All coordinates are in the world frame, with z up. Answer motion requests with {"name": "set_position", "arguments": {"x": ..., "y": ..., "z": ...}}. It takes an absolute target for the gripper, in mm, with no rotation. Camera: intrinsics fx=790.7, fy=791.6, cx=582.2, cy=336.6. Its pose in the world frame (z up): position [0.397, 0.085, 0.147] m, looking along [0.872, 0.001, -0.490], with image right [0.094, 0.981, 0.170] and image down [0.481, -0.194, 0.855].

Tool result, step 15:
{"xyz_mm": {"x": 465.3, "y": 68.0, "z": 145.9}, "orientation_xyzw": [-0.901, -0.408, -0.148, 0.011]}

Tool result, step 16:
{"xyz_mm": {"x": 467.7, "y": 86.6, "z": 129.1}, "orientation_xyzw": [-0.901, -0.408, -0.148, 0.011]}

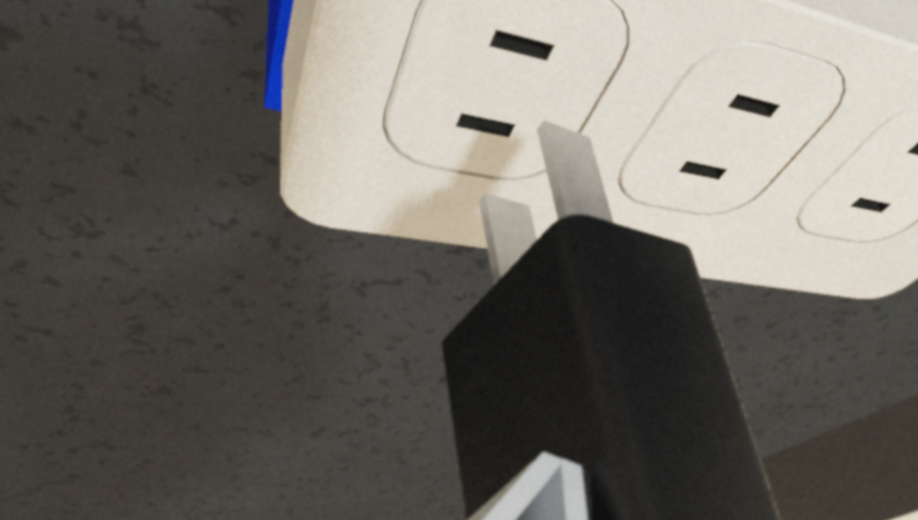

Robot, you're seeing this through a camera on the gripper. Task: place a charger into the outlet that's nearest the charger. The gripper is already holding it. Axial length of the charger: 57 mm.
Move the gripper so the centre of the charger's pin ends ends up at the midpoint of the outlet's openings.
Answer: {"name": "set_position", "arguments": {"x": 465.3, "y": 85.0, "z": 118.1}}
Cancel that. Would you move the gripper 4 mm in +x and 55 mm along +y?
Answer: {"name": "set_position", "arguments": {"x": 471.7, "y": 141.6, "z": 129.1}}
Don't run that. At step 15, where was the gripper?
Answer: {"x": 465.3, "y": 68.0, "z": 145.9}
